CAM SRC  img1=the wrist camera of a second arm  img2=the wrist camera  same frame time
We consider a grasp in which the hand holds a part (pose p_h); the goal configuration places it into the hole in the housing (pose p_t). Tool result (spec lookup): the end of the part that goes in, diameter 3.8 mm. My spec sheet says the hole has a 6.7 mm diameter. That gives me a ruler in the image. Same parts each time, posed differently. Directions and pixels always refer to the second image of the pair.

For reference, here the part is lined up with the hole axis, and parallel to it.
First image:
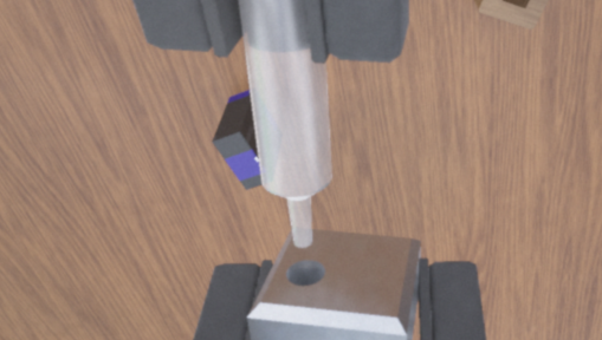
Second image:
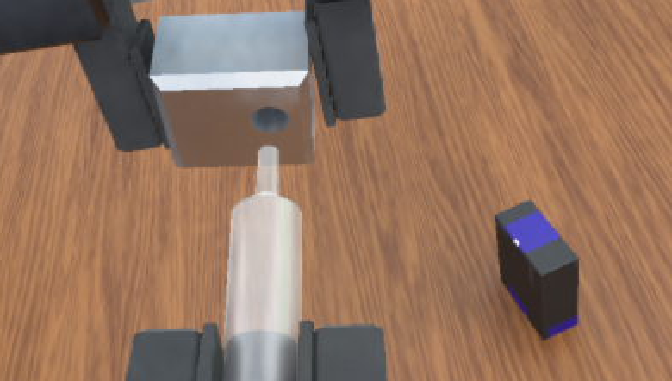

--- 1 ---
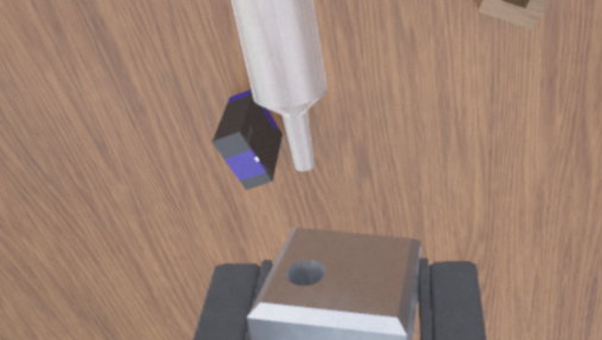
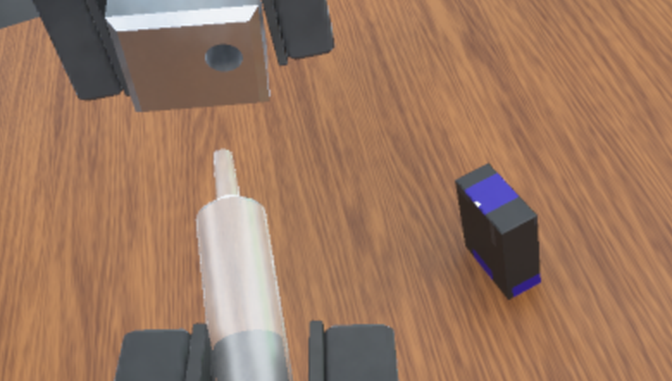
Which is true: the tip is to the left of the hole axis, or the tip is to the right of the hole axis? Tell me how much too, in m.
Left, 0.0002 m
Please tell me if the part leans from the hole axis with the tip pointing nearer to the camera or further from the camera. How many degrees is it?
Further, 1°
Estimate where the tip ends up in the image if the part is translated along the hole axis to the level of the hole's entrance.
(222, 68)
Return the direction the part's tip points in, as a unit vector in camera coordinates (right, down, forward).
[-0.17, -0.78, 0.60]

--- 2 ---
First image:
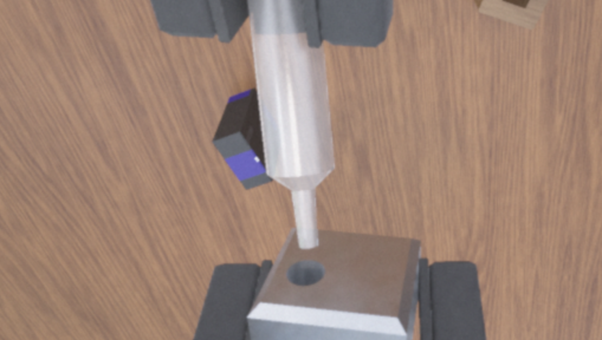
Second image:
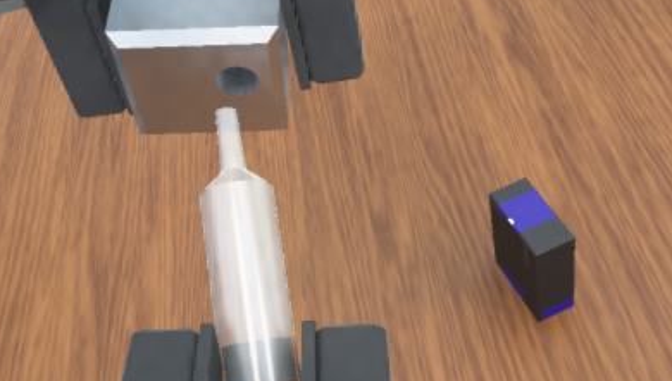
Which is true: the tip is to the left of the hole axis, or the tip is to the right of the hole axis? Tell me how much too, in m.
Left, 0.0016 m
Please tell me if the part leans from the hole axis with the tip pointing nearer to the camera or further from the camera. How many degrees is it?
Nearer, 19°
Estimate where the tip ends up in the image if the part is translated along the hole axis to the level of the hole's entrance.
(228, 76)
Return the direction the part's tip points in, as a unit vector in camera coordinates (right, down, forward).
[-0.15, -0.95, 0.28]

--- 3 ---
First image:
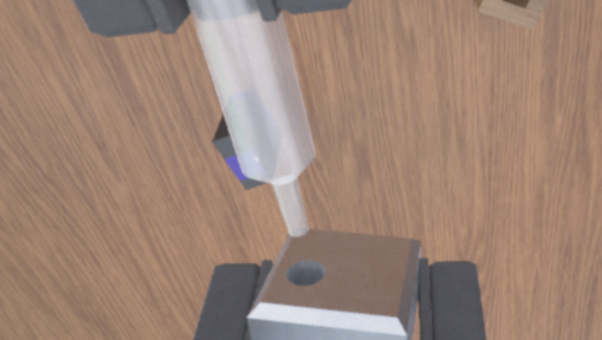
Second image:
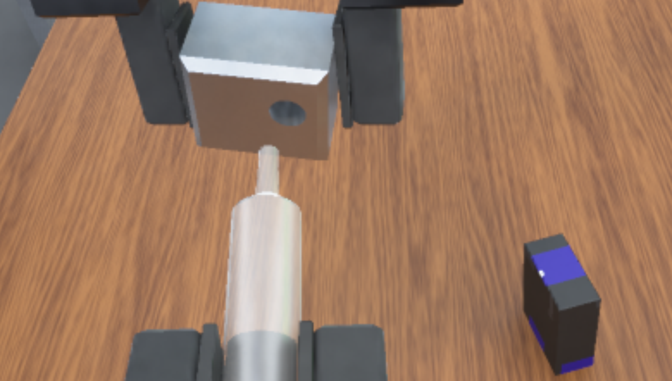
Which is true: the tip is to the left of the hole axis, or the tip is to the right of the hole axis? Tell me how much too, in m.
Left, 0.0016 m
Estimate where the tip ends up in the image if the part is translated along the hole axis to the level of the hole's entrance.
(281, 97)
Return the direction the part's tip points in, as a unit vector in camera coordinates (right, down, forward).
[-0.01, -0.79, 0.61]

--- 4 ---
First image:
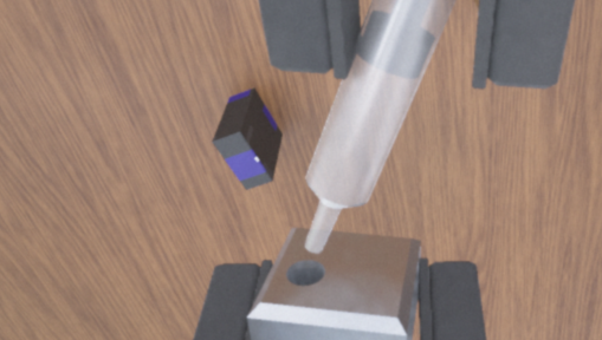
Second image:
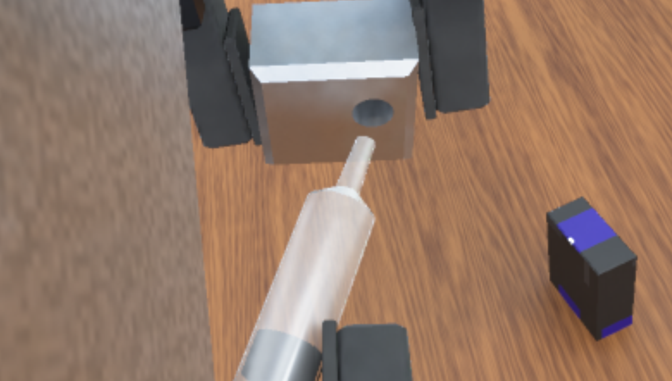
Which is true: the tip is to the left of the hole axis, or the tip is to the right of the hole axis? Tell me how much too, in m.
Left, 0.0014 m
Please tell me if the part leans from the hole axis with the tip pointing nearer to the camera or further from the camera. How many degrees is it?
Nearer, 7°
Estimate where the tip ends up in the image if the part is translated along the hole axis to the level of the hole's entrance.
(364, 118)
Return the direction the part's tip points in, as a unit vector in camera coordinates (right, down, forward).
[0.33, -0.83, 0.45]

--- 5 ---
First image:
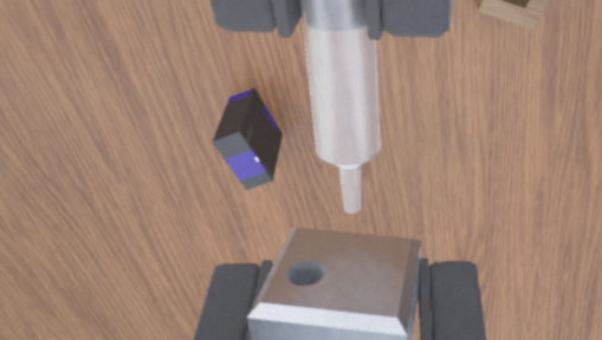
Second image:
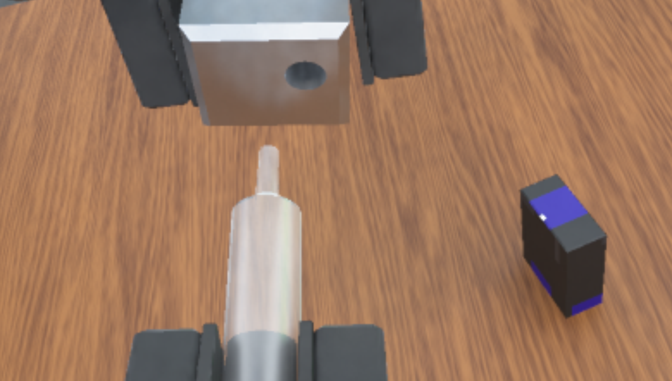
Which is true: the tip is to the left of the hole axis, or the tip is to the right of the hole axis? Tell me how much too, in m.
Left, 0.0053 m
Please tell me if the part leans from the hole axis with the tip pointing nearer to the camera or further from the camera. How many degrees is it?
Further, 2°
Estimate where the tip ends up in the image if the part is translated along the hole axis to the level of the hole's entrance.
(271, 117)
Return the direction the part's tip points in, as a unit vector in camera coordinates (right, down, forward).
[-0.01, -0.79, 0.61]
